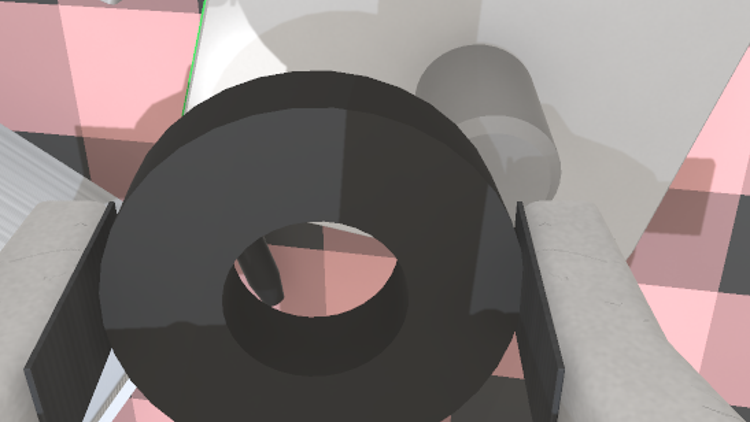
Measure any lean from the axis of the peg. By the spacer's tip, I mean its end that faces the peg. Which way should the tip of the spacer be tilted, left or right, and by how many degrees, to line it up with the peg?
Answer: Right, 5 degrees
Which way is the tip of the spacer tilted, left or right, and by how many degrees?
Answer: Left, 5 degrees
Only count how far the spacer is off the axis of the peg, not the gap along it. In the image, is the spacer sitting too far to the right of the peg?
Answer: No
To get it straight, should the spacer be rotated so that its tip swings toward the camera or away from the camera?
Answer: Toward the camera
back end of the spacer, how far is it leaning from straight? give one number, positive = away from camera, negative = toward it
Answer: -6°
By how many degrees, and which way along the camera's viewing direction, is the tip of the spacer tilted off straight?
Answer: 6° away from the camera
